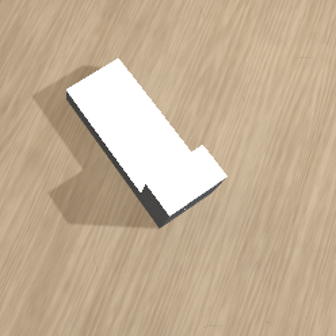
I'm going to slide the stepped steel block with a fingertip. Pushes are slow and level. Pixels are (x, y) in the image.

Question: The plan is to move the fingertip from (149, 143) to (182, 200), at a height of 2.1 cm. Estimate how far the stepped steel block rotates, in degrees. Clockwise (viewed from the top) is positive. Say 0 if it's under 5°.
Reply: 0
